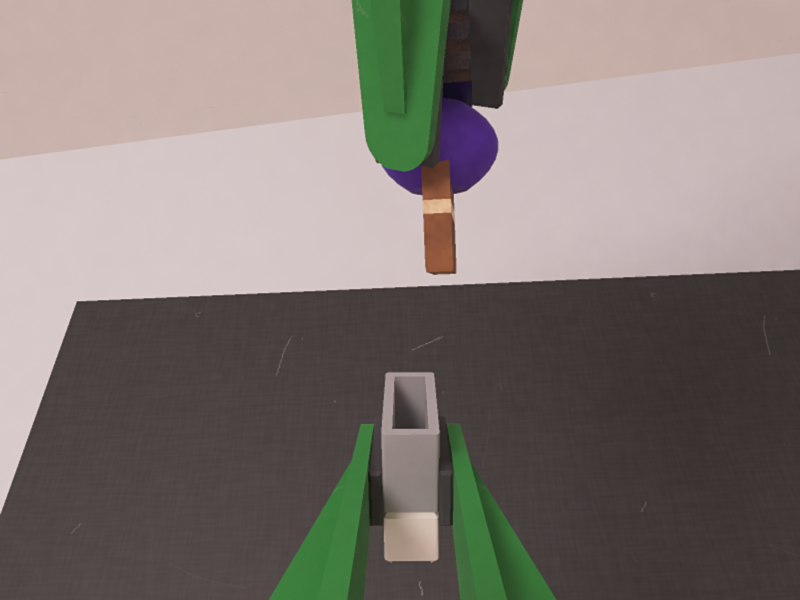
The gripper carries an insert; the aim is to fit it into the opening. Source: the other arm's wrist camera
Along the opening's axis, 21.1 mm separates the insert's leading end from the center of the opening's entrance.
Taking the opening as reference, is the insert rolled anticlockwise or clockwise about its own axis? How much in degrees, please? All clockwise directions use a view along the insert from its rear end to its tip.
6 degrees clockwise

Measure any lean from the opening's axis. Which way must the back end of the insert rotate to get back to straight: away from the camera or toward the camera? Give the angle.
Toward the camera, 18°

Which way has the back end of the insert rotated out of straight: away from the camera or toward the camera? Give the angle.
Away from the camera, 18°

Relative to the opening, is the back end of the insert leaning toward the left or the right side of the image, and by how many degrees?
Toward the left side, 2 degrees

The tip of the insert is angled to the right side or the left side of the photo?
It is angled to the right side.

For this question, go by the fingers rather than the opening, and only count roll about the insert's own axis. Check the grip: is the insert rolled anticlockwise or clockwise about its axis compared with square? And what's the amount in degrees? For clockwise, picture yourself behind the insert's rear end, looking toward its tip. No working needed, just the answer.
23 degrees anticlockwise

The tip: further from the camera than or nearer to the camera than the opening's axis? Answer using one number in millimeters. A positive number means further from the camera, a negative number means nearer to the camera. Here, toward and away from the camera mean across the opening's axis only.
+2

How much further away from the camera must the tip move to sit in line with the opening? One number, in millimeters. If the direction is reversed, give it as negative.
-2

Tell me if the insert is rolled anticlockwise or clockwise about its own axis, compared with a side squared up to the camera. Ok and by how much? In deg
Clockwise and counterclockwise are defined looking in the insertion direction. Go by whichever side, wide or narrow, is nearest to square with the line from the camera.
3 degrees clockwise
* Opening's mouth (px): (410, 400)
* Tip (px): (442, 273)
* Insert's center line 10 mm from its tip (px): (439, 208)
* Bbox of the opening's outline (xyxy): [392, 376, 428, 429]
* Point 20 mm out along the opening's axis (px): (408, 283)
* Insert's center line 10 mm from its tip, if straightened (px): (442, 208)
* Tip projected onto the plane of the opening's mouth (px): (441, 396)
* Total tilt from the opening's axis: 18 degrees
